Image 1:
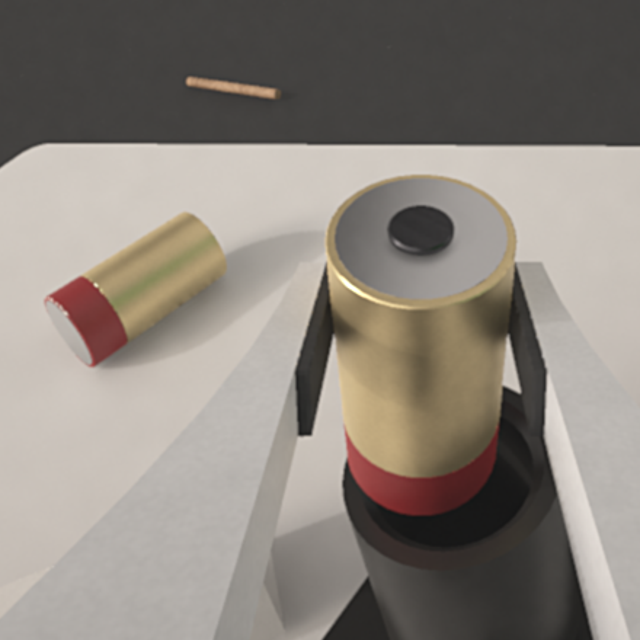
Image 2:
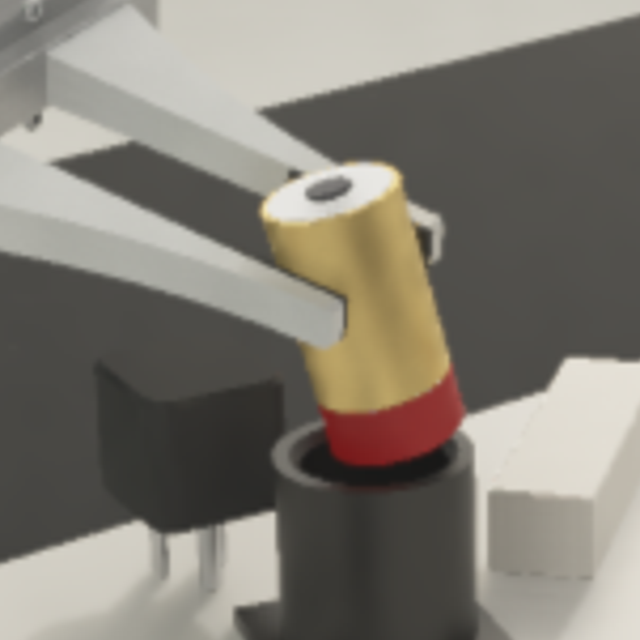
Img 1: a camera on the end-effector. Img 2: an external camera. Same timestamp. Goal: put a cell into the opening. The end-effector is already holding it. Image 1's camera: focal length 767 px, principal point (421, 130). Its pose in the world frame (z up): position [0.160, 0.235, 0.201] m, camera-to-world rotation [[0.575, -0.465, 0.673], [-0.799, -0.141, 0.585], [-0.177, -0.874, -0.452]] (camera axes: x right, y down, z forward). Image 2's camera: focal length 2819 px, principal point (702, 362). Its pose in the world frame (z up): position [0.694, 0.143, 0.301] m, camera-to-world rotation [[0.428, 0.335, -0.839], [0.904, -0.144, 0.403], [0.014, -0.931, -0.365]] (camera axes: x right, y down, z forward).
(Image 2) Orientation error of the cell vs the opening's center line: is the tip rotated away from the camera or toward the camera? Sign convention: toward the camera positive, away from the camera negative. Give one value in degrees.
-3

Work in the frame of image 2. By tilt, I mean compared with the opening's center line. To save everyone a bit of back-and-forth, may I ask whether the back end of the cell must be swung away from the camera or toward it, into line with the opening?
Away

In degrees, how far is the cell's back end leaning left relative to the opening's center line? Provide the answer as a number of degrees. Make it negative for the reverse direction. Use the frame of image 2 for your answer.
+13

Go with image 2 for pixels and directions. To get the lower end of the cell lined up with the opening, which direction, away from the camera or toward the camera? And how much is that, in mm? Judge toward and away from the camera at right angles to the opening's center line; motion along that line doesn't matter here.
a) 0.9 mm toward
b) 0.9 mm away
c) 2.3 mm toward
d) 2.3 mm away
c
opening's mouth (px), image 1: (450, 462)
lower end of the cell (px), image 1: (421, 442)
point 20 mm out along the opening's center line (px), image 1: (430, 378)
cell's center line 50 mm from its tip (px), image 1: (420, 233)
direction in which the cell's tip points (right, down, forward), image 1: [0.00, 0.81, 0.59]
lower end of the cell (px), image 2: (398, 431)
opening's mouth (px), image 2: (374, 451)
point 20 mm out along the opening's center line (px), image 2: (371, 352)
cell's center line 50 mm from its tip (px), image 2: (329, 192)
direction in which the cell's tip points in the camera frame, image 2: [0.20, 0.88, 0.43]
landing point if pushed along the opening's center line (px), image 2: (398, 446)
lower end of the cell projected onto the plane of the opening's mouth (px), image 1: (424, 453)

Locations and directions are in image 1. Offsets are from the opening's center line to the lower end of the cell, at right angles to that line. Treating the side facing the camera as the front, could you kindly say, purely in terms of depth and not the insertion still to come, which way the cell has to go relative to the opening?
Toward the front

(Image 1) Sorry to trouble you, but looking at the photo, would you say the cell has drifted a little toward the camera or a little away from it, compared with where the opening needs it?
away
